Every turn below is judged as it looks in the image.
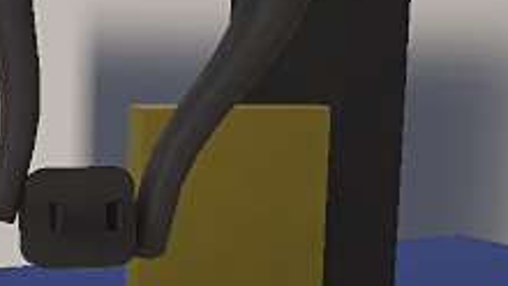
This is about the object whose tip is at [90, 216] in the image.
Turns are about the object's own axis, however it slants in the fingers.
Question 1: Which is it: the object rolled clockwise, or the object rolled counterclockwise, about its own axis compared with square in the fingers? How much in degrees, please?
Counterclockwise, 16°
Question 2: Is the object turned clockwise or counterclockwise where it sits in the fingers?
Counterclockwise
